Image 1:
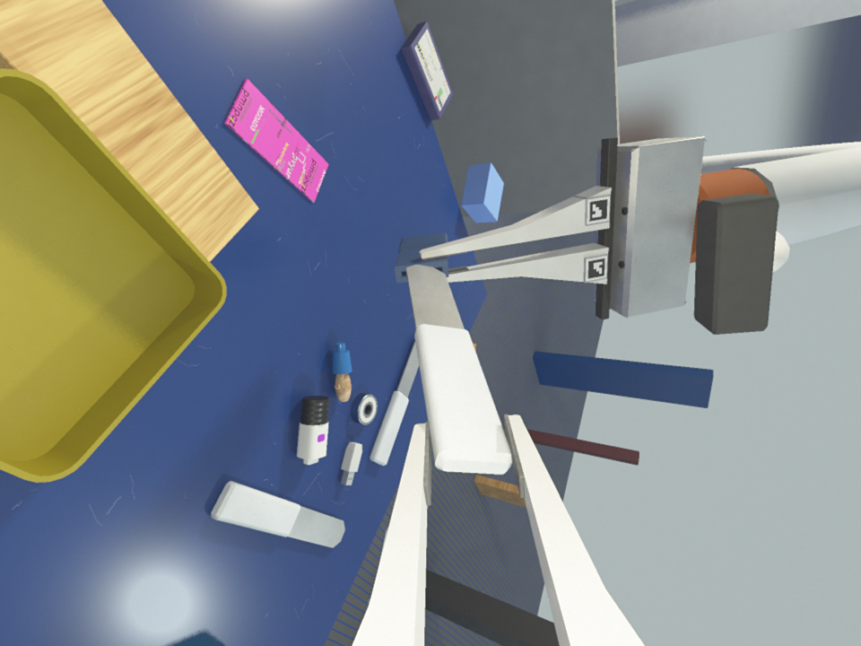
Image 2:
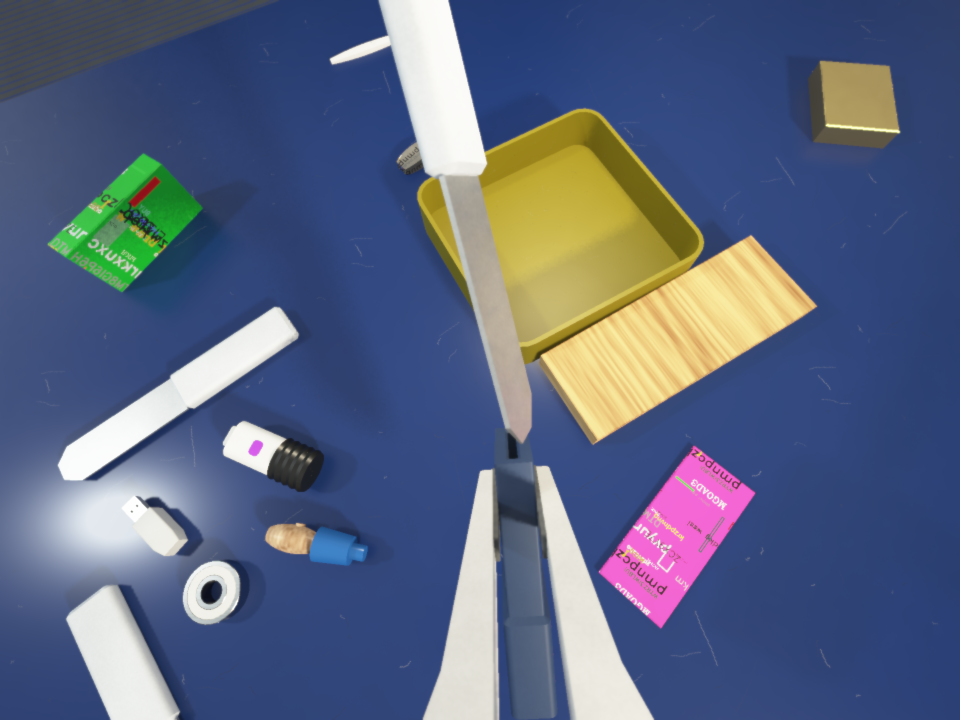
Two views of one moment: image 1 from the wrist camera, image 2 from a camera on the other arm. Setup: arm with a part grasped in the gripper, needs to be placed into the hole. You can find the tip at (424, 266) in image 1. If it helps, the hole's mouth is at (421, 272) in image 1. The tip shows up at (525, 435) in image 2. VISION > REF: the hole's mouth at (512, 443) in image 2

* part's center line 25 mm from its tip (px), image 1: (429, 285)
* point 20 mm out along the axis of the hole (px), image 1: (420, 282)
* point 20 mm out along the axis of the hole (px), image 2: (506, 376)
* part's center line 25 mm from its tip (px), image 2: (505, 353)
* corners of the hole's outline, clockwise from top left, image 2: (507, 431), (515, 430), (518, 457), (508, 458)
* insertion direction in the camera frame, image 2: [0.09, 0.98, 0.15]
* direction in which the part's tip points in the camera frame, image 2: [0.25, 0.93, 0.25]
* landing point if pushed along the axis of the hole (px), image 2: (526, 444)
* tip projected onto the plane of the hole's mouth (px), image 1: (424, 265)
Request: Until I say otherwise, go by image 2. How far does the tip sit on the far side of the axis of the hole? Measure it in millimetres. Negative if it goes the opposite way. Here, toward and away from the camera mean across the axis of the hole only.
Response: -2
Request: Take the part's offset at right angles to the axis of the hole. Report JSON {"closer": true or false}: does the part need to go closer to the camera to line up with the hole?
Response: {"closer": false}
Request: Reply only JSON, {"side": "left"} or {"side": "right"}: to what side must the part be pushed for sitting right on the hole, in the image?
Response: {"side": "left"}
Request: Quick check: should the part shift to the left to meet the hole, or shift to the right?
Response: It should shift to the left.
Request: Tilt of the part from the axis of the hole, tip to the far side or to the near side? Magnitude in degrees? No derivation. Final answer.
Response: 7 degrees to the far side
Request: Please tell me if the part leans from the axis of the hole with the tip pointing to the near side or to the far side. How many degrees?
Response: 7 degrees to the far side
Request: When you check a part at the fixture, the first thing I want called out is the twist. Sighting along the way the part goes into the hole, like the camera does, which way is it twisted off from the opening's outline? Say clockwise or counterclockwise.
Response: clockwise
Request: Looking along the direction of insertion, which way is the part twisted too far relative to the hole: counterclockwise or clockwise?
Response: clockwise
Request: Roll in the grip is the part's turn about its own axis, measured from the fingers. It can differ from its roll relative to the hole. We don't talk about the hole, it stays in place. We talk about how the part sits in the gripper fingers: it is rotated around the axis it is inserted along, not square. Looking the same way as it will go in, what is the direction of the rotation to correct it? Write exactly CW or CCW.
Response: CCW
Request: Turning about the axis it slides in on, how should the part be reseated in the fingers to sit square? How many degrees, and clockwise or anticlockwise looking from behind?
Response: 20 degrees anticlockwise
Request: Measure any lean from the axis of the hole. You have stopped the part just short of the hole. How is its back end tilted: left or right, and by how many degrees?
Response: Left, 9°
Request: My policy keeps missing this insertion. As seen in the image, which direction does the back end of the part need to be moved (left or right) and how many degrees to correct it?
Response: Right, 9 degrees
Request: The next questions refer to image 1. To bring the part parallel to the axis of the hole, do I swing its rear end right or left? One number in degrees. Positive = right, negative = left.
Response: -9
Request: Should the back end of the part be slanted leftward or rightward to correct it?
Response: It should be slanted leftward.
